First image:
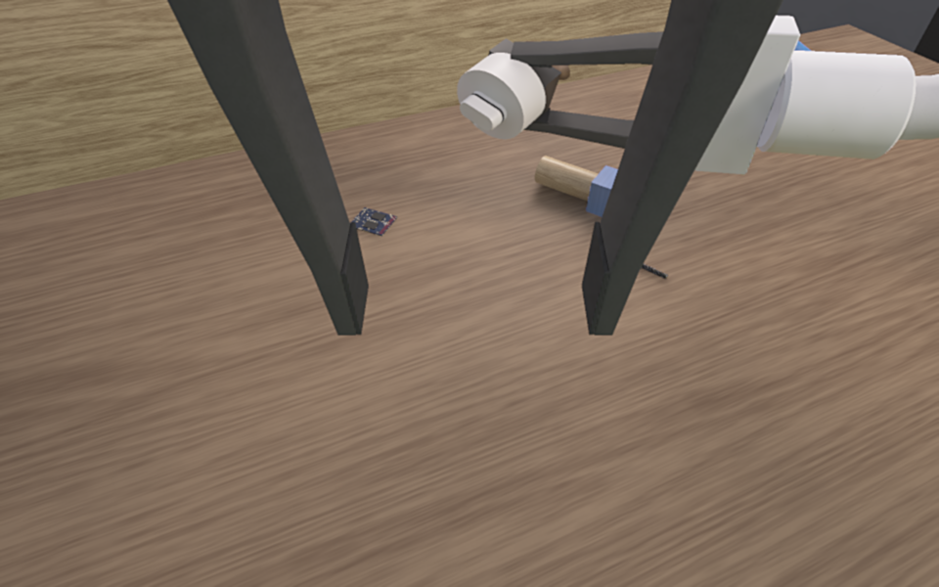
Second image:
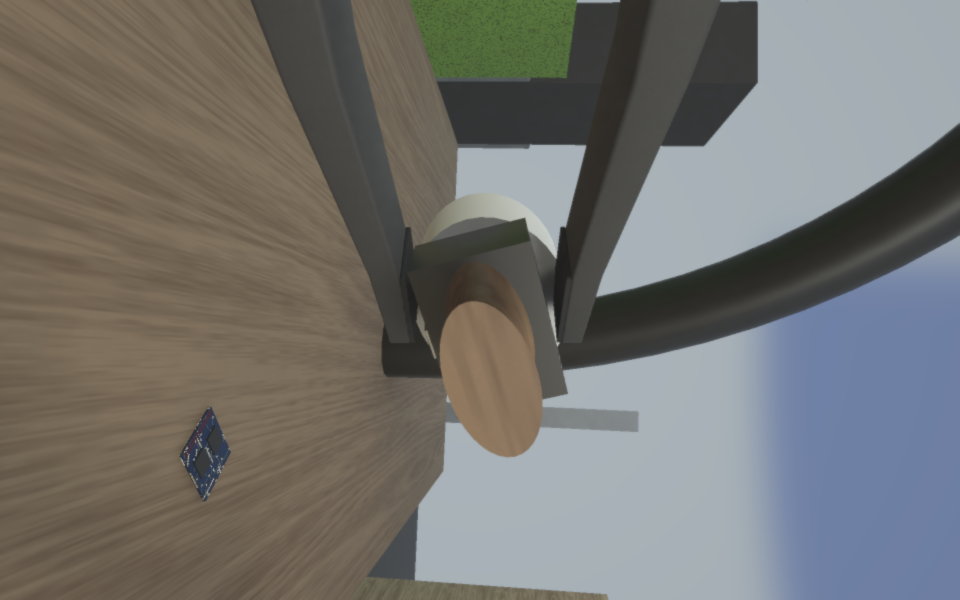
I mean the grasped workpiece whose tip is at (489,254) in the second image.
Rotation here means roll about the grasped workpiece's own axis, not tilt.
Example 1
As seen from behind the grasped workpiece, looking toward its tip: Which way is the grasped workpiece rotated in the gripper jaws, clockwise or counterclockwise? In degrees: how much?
Counterclockwise, 15°
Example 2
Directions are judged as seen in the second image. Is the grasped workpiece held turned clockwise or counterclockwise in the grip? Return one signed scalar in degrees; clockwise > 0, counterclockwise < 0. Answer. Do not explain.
-15
